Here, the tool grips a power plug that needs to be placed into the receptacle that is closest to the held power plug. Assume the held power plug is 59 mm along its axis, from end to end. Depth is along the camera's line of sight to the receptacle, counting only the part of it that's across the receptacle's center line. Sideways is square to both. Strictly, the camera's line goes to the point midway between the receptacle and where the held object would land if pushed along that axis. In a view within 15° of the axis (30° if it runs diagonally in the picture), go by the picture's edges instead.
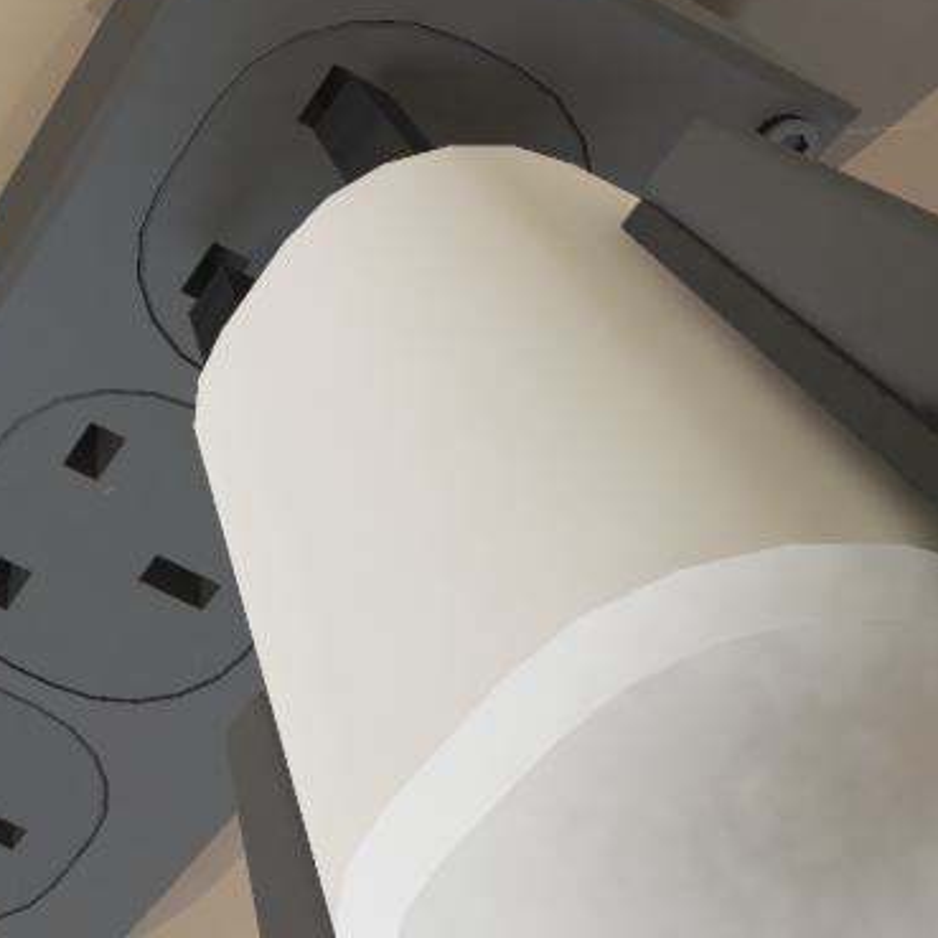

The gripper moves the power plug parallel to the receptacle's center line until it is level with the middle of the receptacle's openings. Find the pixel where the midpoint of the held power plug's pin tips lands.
[358, 223]

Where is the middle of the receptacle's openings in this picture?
[357, 234]

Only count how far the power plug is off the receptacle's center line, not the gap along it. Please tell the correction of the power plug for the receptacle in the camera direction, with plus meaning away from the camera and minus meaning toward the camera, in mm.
+1 mm

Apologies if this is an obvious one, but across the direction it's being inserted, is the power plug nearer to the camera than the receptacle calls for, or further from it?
nearer

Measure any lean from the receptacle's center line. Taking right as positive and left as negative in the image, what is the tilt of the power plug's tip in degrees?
-5°

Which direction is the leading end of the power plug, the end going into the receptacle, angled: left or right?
left

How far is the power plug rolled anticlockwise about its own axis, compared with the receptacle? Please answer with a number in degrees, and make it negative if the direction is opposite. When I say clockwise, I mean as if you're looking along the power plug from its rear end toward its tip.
-1

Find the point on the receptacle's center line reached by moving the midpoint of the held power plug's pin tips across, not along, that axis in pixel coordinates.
[366, 255]

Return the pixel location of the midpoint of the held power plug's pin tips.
[367, 244]

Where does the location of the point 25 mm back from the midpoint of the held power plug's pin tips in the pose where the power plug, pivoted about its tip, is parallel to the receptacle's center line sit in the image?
[439, 417]

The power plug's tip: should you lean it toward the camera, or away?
away

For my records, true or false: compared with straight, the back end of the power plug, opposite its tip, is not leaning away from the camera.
False
